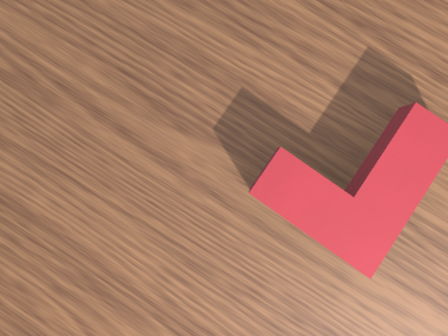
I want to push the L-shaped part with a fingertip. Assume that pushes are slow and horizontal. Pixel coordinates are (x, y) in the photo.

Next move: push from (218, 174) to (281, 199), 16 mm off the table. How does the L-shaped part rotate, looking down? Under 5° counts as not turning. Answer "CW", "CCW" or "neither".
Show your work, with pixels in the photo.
In the photo, it goes mostly right.
The center of mass is at (356, 188).
The push's line passes below the center of mass.
Pushing right, below the center of mass, turns it counterclockwise.
Answer: CCW
